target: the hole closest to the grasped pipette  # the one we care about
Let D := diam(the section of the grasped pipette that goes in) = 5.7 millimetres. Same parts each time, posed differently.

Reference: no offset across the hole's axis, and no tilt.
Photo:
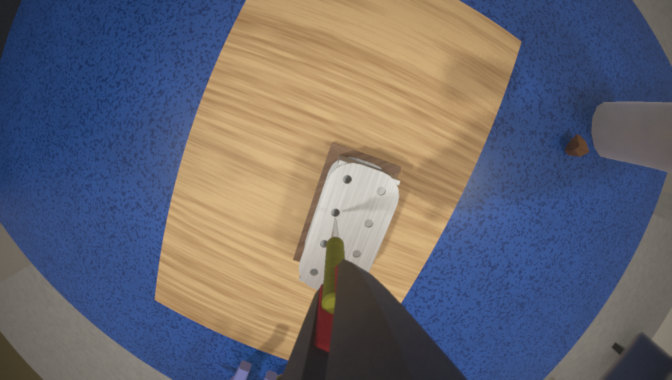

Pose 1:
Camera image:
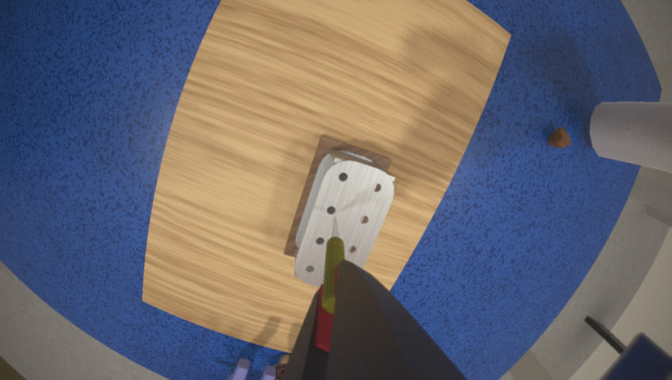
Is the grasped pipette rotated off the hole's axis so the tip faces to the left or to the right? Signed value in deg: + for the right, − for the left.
5
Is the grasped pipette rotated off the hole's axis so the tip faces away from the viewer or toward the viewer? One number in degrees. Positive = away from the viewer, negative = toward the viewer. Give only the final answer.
6
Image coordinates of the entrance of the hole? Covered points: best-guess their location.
[331, 210]

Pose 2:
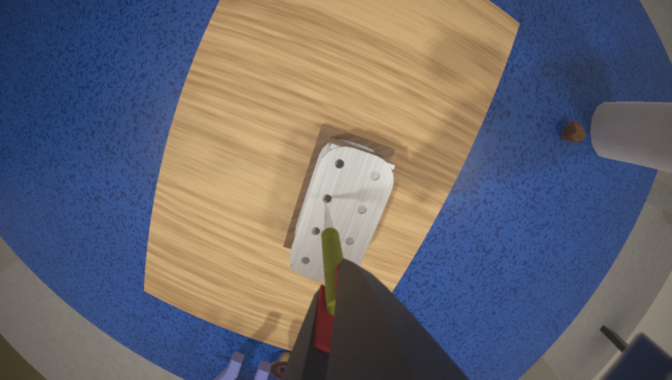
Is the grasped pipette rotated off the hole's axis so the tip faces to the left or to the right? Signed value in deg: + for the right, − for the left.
-2
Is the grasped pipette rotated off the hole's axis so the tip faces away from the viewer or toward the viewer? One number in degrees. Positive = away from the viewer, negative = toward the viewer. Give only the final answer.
-4
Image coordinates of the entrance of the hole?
[327, 198]

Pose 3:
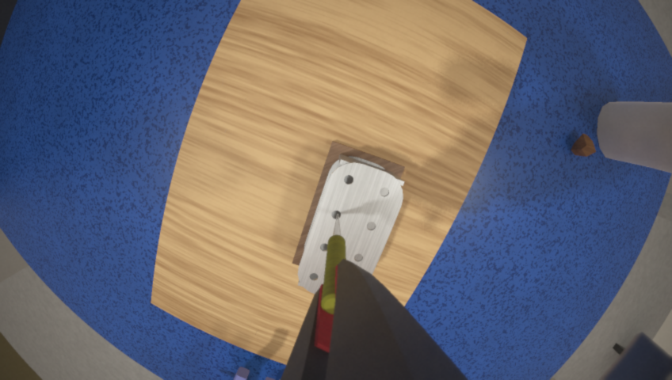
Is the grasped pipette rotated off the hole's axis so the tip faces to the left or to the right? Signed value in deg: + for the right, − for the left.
1
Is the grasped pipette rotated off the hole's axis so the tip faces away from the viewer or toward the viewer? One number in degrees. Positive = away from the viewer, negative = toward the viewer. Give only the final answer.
-2
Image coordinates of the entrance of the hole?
[336, 214]

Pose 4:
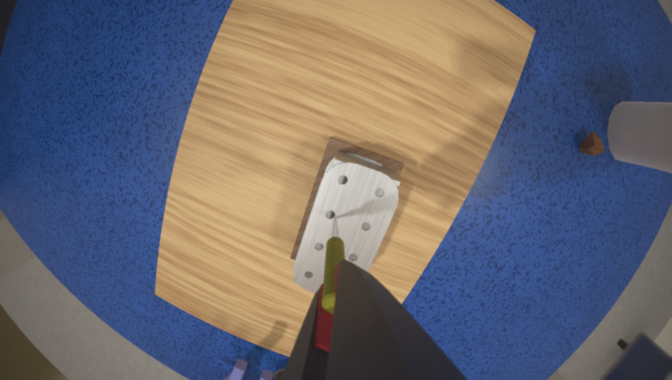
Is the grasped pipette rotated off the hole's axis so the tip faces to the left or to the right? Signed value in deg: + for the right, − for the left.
-2
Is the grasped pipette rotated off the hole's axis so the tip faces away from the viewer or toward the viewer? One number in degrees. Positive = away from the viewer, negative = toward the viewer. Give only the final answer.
3
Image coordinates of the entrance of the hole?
[330, 214]

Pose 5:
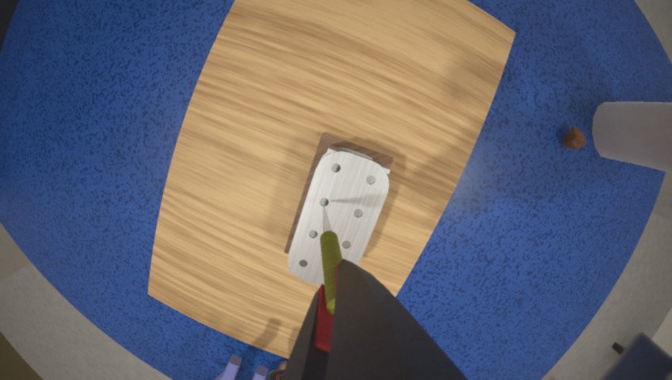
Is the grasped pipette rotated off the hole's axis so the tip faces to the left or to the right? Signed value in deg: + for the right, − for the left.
-5
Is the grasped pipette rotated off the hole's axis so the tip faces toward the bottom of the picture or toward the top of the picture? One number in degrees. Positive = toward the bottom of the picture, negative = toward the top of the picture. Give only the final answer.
-6
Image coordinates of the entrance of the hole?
[324, 202]

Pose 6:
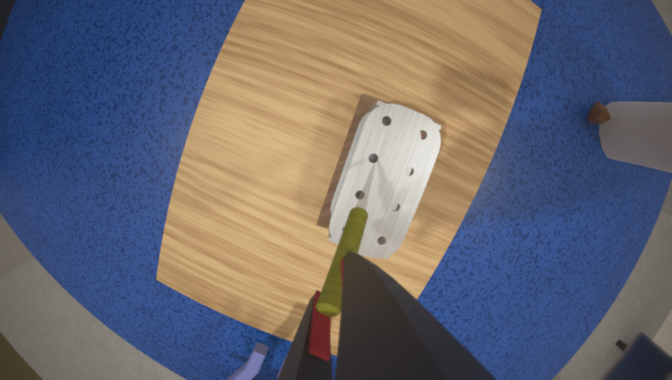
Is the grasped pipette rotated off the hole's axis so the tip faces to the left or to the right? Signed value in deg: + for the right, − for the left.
15
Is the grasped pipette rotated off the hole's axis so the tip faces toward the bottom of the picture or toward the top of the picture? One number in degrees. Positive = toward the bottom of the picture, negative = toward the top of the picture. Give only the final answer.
-25
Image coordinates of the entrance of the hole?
[373, 158]

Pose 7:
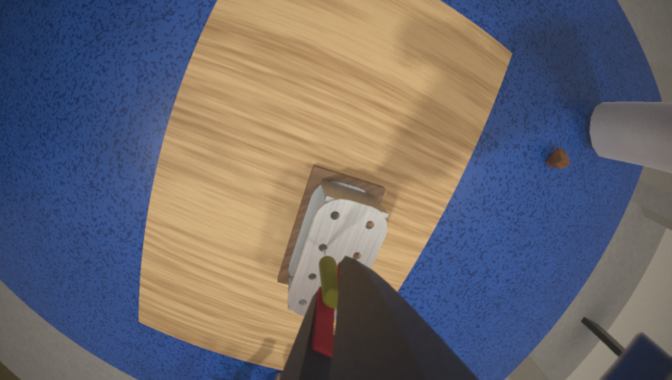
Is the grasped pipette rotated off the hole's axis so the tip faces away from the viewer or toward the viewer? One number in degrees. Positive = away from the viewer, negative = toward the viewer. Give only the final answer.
20
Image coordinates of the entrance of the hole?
[323, 247]
